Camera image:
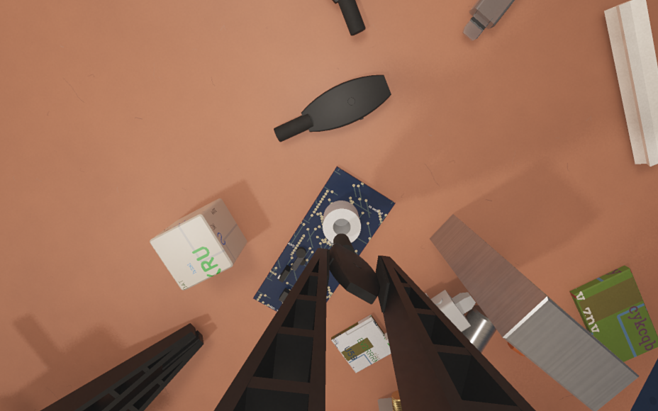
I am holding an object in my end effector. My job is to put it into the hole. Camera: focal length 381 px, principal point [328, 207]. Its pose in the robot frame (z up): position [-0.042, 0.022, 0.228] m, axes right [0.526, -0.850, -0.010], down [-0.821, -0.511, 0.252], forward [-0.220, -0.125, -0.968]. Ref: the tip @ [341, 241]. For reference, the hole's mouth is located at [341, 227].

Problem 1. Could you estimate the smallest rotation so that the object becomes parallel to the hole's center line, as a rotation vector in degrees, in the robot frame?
[-2, -5, 0]
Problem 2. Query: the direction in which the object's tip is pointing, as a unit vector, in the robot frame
[-0.09, 0.04, -0.99]
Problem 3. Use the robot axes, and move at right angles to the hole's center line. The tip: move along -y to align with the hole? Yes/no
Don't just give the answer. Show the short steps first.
Move right ≈ 0.8 mm, along [0.59, -0.81, 0.00]
Move farther from the camera ≈ -3.8 mm, along [-0.81, -0.59, 0.00]
y: 0.8 × -0.81 + -3.8 × -0.59 = 1.6 mm
Final answer: No
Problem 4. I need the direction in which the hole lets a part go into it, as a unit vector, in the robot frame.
[0.00, 0.00, -1.00]
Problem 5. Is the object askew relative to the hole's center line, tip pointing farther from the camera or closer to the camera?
Farther
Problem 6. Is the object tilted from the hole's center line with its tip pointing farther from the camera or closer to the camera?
Farther
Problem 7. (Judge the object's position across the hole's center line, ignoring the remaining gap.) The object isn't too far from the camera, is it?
Yes, it is.
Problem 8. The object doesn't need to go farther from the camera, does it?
No, it doesn't.
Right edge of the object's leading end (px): [349, 240]
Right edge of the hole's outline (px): [350, 226]
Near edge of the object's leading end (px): [340, 233]
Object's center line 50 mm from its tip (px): [357, 284]
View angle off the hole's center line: 18 deg
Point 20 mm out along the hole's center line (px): [342, 241]
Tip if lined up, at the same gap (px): [342, 233]
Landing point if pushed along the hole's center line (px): [340, 234]
